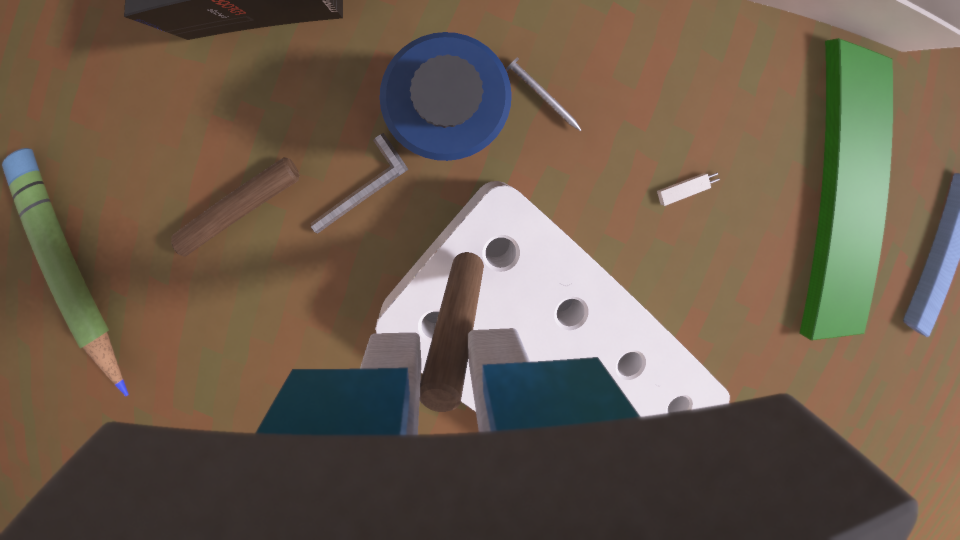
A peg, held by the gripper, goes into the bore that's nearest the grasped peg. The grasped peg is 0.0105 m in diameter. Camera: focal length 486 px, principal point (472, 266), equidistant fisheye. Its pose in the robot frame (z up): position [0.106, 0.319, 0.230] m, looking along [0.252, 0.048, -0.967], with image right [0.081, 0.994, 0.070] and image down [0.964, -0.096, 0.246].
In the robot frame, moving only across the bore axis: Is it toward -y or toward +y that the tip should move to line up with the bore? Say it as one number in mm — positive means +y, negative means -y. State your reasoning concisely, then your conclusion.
Move to the right ≈ 11.6 mm, along [0.08, 1.00, 0.00]
Move toward the bottom of the picture ≈ -2.4 mm, along [1.00, -0.08, 0.00]
y: 11.6 × 1.0 + -2.4 × -0.08 = 11.8 mm
Final answer: 11.8
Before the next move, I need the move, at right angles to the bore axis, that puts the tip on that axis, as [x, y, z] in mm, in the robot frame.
[-1.4, 11.7, 0.0]
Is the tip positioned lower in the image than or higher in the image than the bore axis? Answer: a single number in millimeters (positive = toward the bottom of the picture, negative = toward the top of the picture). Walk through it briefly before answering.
Tip at (468, 263), bore at (501, 253)
Gap along the axis ≈ 4.6 mm
Pushed straight in, it lands at (467, 260)
Its miss has a component of 6.8 px toward the bottom of the picture
Scale that way ≈ 2.84 px/mm
Offset = 6.8 / 2.84 = 2.4 mm
Final answer: 2.4
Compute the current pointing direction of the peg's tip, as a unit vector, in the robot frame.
[-0.30, 0.20, -0.93]
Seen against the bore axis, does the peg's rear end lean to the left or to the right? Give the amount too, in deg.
10° left
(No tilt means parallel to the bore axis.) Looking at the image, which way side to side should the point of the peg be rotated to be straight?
Left
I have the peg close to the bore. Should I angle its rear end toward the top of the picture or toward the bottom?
Top
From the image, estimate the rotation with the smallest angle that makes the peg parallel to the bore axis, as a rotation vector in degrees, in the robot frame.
[-12, -18, 0]
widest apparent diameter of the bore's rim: 31 px
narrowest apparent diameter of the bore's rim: 30 px
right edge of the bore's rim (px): (516, 253)
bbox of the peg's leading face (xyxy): [456, 253, 480, 274]
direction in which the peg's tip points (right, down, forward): [0.11, -0.54, 0.83]
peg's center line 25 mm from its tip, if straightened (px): (474, 285)
